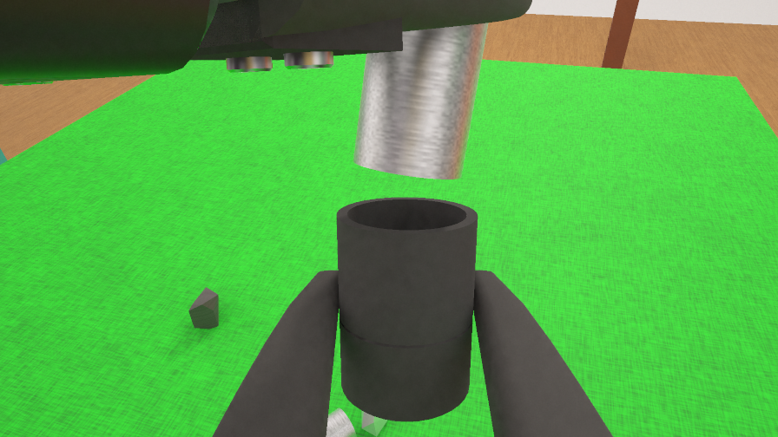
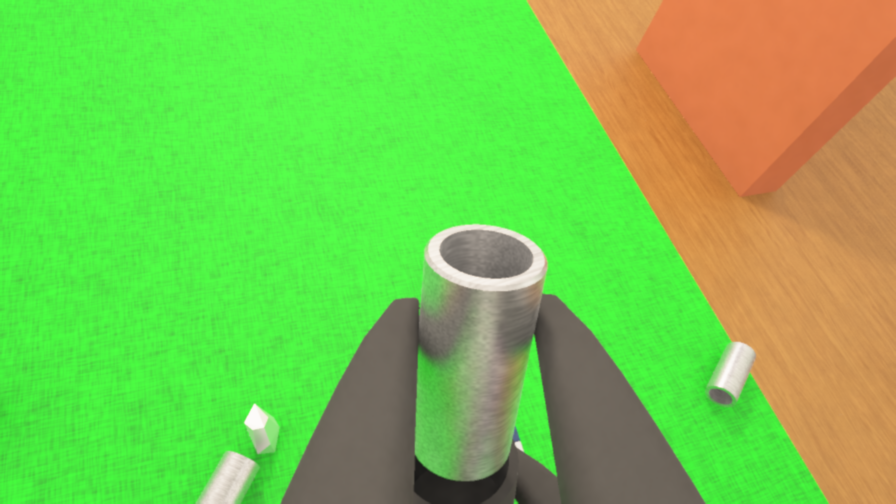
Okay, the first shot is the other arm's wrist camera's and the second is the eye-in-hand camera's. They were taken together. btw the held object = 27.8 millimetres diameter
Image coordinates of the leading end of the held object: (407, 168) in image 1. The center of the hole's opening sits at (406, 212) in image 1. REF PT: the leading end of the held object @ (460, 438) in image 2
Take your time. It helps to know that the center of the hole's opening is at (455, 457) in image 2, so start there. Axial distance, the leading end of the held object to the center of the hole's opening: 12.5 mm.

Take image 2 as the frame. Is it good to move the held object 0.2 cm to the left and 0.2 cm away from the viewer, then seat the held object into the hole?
No. Tilt the held object's rear end 4.9 degrees to the left and 6.6 degrees toward the viewer, pivoting on its leading end. Then make that move, and slide it straight in.
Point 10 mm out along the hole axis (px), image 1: (407, 175)
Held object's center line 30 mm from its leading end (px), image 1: (425, 45)
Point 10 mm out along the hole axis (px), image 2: (455, 436)
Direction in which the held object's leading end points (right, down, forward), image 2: [-0.08, 0.86, 0.51]
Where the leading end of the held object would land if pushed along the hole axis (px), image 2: (460, 463)
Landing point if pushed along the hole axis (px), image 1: (406, 215)
